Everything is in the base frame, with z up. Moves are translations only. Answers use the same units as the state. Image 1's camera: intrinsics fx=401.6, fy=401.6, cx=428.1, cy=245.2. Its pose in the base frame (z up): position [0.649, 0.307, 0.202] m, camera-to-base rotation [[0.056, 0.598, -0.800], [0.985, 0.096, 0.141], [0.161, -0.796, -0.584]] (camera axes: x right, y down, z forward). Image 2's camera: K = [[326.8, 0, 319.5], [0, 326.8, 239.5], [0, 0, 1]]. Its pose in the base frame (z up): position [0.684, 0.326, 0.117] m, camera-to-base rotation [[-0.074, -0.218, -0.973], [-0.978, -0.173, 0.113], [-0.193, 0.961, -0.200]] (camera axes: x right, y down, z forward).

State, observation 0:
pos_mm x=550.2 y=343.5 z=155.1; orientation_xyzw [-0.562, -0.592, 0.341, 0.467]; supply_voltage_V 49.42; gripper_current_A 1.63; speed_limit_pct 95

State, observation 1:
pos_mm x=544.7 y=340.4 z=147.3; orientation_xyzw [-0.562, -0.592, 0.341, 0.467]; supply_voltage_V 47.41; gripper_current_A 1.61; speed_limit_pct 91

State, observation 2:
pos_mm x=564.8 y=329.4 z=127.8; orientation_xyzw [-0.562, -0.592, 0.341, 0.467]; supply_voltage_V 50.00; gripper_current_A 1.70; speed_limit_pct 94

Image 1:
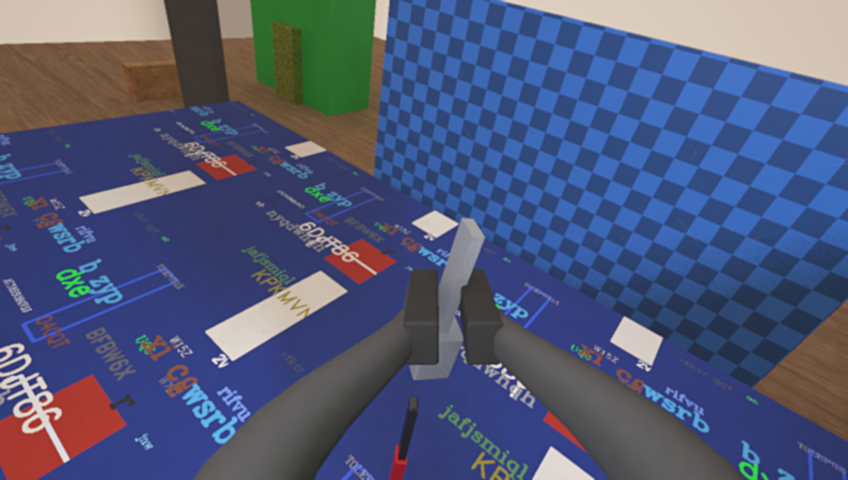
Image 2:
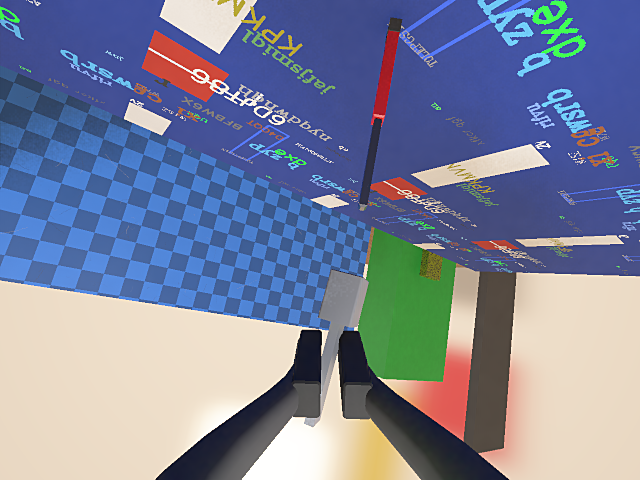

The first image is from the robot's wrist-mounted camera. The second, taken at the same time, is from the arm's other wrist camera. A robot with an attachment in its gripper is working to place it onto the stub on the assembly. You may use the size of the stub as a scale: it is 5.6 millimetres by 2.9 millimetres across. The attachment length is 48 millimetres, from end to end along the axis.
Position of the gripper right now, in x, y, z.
x=564.8 y=329.4 z=127.8

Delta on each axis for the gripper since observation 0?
x=14.6 y=-14.1 z=-27.3

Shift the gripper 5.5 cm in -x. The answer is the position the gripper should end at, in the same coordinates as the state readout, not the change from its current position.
x=509.8 y=329.4 z=127.8

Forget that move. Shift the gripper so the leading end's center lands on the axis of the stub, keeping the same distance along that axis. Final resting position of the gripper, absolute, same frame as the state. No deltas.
x=563.6 y=329.6 z=127.8
